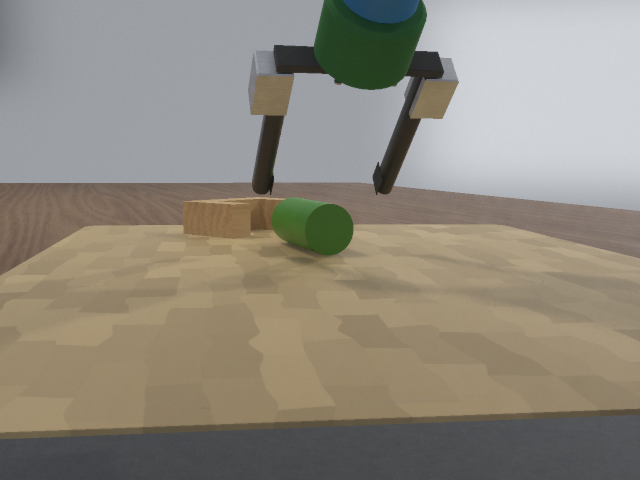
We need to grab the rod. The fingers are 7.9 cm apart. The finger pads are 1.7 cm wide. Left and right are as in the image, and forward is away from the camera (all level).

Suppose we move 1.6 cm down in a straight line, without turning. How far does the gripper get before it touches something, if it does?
All the way
